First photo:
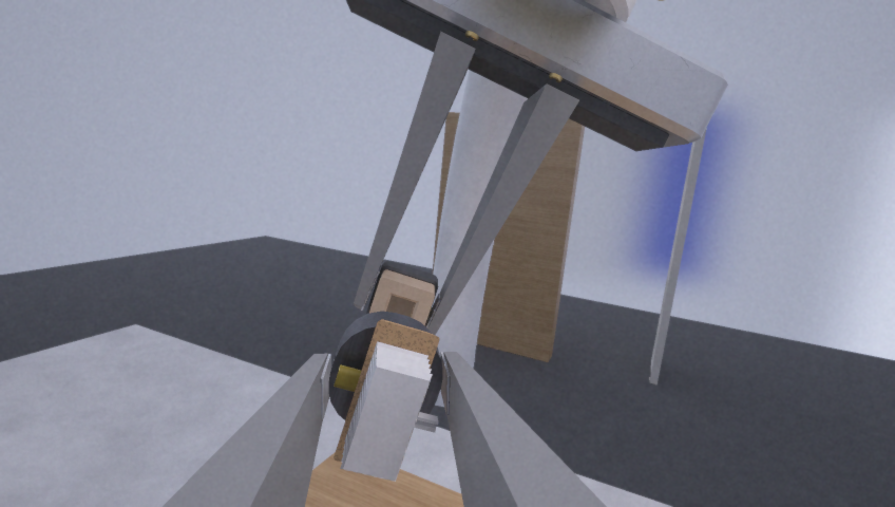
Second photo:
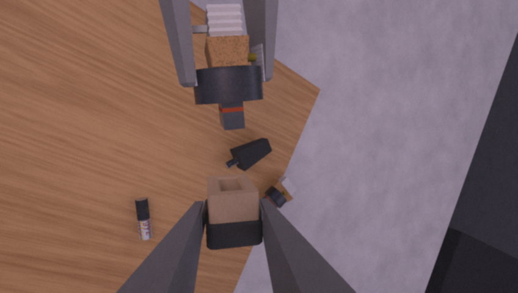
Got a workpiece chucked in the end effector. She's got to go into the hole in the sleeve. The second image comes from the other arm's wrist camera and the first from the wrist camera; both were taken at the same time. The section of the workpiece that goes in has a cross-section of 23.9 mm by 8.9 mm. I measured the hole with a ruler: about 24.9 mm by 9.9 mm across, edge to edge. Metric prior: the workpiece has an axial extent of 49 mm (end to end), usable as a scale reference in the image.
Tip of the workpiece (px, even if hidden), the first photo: (386, 347)
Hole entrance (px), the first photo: (393, 328)
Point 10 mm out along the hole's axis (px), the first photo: (391, 338)
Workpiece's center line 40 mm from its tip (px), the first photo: (386, 406)
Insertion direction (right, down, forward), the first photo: [-0.03, -0.20, 0.98]
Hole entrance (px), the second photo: (229, 183)
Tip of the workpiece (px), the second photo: (231, 126)
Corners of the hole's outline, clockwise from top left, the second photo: (218, 177), (236, 176), (243, 189), (221, 190)
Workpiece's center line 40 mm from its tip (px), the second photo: (223, 35)
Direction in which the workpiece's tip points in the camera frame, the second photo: [0.08, 0.98, 0.20]
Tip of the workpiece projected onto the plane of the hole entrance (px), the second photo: (233, 184)
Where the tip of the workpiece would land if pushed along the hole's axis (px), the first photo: (393, 319)
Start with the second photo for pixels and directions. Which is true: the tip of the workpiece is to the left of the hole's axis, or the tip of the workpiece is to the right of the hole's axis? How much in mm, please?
Right, 2 mm
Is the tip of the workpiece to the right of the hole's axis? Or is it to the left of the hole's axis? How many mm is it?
Right, 2 mm
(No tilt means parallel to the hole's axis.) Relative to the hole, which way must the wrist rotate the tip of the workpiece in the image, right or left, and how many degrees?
Left, 4 degrees
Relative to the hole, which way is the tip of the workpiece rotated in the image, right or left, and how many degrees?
Right, 4 degrees
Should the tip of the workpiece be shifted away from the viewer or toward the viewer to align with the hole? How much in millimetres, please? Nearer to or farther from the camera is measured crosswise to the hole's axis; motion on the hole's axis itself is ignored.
Away, 4 mm
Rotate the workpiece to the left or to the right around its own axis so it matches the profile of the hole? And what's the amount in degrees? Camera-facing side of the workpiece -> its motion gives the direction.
0°
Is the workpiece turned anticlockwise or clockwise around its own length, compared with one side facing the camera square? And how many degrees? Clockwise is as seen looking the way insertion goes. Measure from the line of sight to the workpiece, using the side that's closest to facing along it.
Anticlockwise, 6°
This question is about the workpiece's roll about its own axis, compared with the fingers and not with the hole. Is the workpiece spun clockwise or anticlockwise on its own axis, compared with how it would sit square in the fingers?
Clockwise
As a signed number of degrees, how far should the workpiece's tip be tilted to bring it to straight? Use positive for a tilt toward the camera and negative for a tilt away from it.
+4°
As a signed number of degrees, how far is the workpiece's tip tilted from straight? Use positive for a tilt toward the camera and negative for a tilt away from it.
-4°
